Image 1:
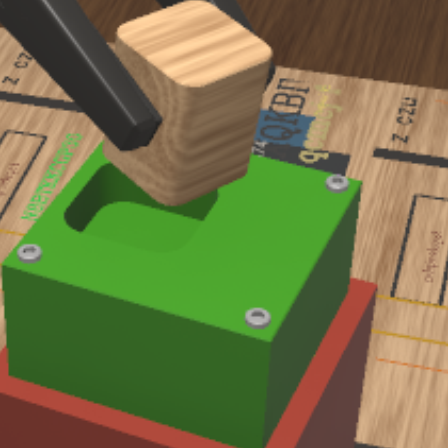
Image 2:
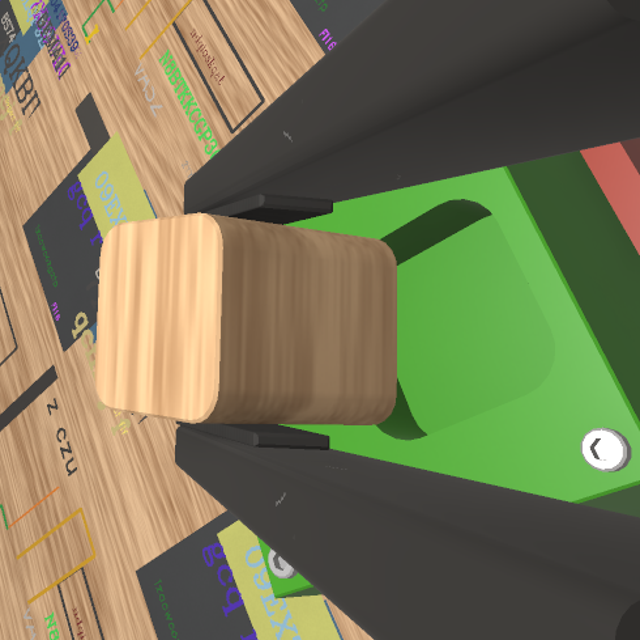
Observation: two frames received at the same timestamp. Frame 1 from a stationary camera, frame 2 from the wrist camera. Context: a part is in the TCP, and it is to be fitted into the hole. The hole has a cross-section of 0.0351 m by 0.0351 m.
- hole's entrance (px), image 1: (141, 204)
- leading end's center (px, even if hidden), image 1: (174, 160)
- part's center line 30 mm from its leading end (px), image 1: (191, 63)
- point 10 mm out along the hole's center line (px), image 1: (142, 173)
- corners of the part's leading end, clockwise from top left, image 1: (95, 149), (180, 114), (253, 172), (168, 210)
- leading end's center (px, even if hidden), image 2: (324, 329)
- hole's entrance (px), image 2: (429, 319)
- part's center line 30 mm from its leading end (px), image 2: (185, 318)
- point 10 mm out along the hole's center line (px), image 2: (395, 312)
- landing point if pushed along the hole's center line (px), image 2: (384, 339)
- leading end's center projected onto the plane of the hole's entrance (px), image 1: (173, 214)
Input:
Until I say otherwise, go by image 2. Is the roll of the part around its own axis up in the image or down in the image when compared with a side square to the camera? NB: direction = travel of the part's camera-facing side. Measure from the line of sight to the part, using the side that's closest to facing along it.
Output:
up
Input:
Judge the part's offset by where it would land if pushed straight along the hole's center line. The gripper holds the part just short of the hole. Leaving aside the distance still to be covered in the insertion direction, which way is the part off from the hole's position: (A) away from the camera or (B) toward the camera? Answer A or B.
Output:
A
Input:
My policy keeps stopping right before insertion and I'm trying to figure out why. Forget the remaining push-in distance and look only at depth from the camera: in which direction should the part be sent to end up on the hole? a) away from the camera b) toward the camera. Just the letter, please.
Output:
b
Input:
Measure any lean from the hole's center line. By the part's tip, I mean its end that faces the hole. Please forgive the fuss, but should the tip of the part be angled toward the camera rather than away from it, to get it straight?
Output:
No
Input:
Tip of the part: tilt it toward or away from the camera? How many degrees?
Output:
Away, 6°
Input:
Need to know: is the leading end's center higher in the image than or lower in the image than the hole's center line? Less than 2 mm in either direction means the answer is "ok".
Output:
lower
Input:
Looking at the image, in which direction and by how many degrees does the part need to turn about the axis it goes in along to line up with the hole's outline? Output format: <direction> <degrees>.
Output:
counterclockwise 26
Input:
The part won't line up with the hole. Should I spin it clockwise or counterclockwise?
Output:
Spin it 26° counterclockwise.
